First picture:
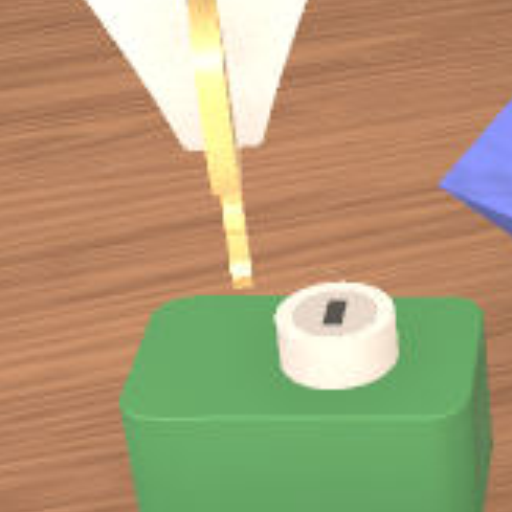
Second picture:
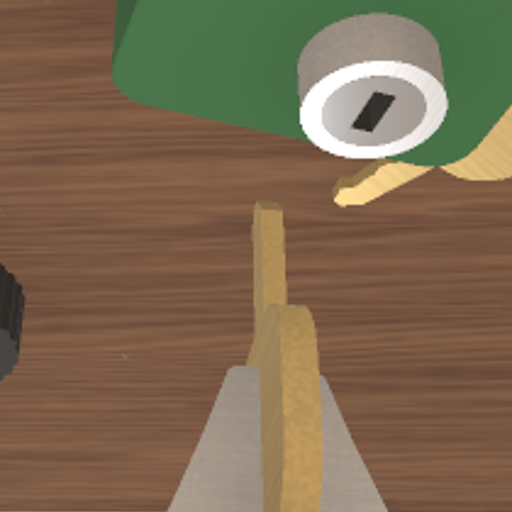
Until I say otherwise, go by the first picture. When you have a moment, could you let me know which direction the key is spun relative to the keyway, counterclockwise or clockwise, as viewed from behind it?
Counterclockwise

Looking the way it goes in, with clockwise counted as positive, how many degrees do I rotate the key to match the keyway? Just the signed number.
+11

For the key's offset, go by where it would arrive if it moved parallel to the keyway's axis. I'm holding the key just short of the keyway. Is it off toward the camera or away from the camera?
It's off toward the camera.

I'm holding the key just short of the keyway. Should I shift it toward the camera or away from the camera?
I should shift it away from the camera.

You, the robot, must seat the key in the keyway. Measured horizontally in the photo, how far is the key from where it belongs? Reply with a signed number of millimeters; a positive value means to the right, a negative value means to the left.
-12.2 mm

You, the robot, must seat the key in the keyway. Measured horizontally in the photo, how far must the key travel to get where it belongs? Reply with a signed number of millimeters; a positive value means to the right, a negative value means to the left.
+12.2 mm

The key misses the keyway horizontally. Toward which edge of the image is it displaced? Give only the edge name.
left
